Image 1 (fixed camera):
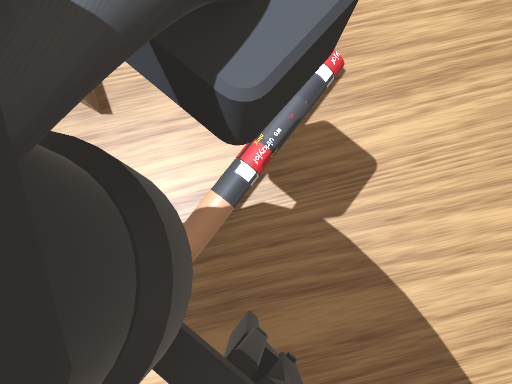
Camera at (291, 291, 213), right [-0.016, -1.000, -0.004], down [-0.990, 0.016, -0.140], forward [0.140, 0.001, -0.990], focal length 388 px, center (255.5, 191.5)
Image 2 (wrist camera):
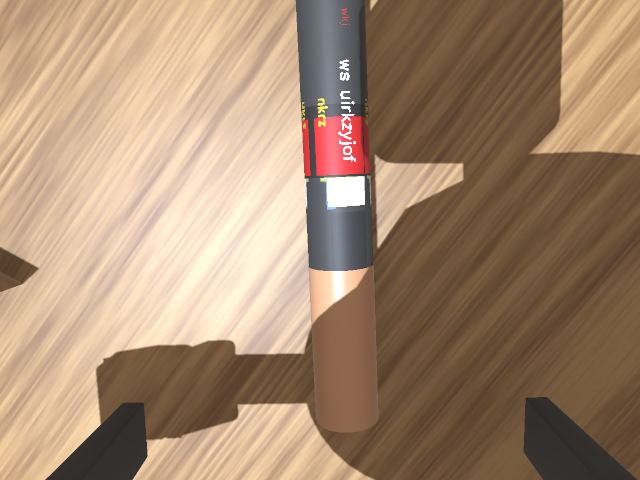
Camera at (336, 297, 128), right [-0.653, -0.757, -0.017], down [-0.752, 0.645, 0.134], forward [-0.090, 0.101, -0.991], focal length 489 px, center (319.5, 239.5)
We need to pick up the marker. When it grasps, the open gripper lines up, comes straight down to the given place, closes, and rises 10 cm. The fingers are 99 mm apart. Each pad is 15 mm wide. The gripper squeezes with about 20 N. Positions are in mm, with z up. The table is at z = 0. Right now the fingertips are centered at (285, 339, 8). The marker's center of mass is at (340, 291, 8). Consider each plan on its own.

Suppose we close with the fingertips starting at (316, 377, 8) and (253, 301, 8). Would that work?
Yes.

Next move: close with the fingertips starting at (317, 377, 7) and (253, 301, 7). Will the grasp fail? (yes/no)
no

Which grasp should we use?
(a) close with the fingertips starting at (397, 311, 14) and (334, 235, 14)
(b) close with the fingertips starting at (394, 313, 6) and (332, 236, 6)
(b)

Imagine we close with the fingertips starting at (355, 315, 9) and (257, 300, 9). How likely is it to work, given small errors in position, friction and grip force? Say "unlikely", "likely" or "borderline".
borderline

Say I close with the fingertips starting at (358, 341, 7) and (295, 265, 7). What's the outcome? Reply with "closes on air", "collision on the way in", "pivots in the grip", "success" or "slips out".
success

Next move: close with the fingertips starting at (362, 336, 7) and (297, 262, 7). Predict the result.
It's held firmly, and lifts cleanly.

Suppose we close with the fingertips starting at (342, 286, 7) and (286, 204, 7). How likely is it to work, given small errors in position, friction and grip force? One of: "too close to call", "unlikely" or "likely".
unlikely

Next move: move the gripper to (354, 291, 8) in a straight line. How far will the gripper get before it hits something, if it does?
All the way

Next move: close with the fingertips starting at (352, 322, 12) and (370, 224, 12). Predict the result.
It slips out of the fingers as they lift.

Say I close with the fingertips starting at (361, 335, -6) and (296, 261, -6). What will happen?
A finger hits the table on the way in.
